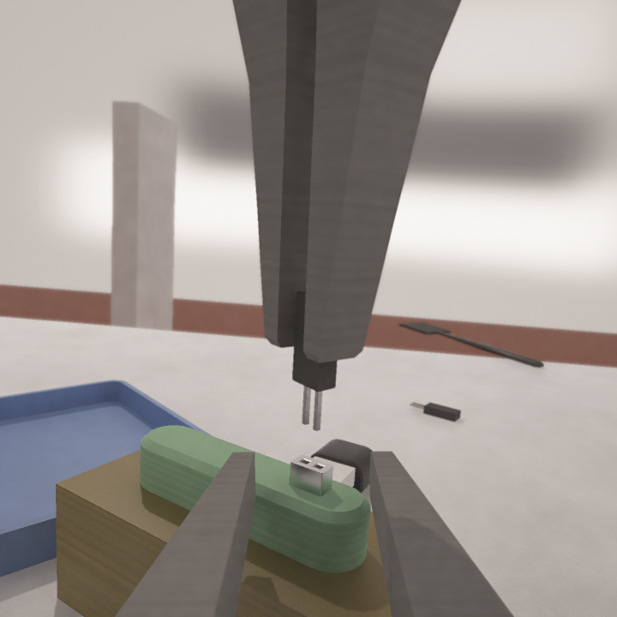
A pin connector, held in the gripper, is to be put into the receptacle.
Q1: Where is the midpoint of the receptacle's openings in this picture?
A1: (311, 463)

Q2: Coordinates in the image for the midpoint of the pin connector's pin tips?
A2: (310, 426)

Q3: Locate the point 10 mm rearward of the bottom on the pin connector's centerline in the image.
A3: (313, 378)

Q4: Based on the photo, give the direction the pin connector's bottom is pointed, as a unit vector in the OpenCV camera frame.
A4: [-0.05, 0.98, 0.20]

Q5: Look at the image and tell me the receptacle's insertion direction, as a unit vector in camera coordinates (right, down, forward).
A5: [-0.07, 0.98, 0.18]

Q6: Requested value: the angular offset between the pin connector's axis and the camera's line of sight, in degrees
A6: 67°

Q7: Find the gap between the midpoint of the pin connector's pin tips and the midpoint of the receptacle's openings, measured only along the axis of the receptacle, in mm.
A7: 11 mm

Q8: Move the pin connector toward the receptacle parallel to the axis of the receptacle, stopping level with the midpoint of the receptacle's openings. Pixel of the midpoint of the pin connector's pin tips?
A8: (307, 477)

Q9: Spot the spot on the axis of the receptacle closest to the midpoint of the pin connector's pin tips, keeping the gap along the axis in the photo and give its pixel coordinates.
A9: (315, 415)

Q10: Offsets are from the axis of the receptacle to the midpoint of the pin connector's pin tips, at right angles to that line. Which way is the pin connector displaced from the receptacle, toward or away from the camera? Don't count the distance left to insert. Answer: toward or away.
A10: toward

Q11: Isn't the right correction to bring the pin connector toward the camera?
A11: No

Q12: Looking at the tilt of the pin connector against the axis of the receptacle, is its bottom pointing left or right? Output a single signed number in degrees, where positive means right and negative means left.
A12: 1

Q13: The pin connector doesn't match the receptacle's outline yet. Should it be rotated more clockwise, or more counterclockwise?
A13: It should be rotated more counterclockwise.

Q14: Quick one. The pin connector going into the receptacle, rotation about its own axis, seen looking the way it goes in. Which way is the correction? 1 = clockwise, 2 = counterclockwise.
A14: 2
